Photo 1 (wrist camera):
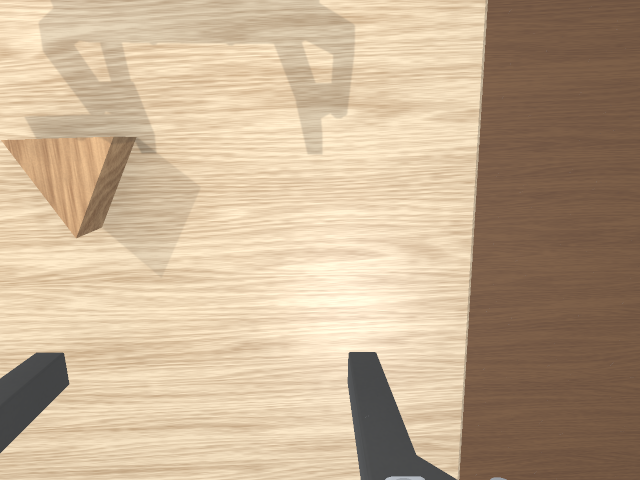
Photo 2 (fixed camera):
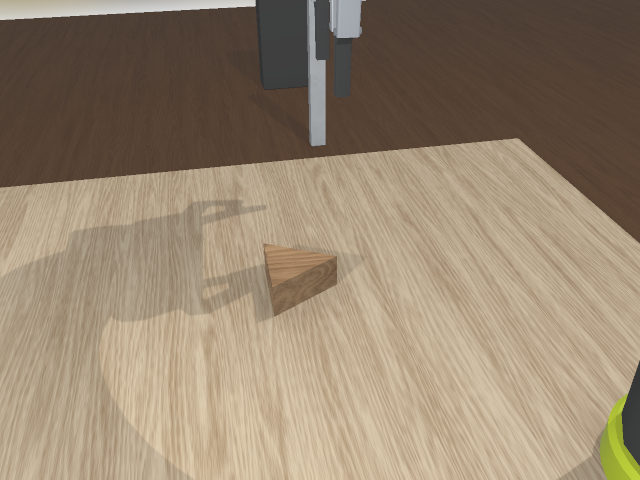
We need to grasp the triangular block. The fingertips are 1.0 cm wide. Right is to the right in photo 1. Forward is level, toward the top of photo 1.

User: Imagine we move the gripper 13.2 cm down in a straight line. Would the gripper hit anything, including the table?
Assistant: Yes
